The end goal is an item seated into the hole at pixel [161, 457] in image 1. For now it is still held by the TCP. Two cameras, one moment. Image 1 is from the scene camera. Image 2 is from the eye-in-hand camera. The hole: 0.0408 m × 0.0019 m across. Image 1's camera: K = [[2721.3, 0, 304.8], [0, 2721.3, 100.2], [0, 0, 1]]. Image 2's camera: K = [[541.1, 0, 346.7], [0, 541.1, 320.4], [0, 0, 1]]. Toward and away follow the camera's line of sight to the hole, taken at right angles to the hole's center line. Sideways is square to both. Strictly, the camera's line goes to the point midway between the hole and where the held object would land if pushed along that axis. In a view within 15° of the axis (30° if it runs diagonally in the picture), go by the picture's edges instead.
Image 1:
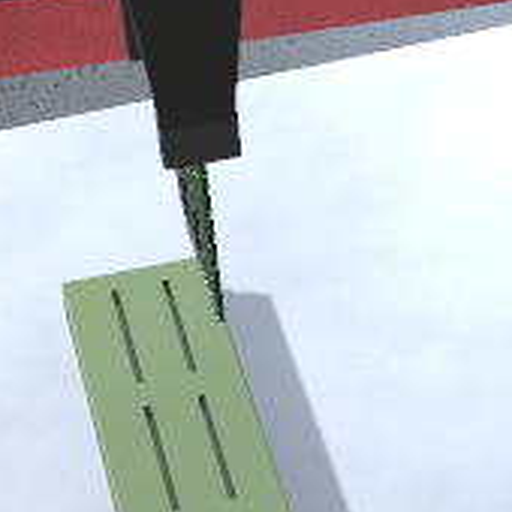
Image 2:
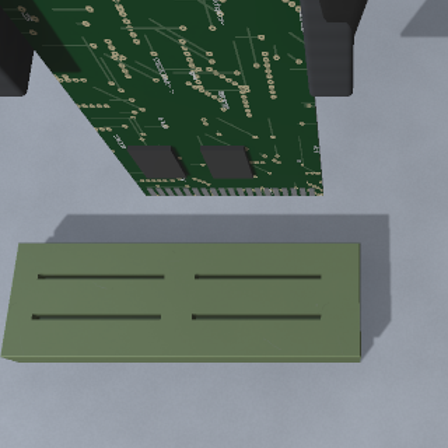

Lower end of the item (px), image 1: (204, 271)
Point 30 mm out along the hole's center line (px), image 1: (146, 356)
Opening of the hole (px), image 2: (256, 316)
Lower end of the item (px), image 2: (235, 193)
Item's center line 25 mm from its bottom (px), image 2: (208, 129)
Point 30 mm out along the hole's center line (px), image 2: (237, 287)
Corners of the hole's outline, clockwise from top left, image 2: (192, 313), (320, 313), (320, 319), (191, 319)
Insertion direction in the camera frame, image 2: [0.00, 0.25, 0.97]
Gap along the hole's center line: 52.4 mm
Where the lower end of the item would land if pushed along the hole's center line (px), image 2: (267, 270)
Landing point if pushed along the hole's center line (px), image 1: (227, 451)
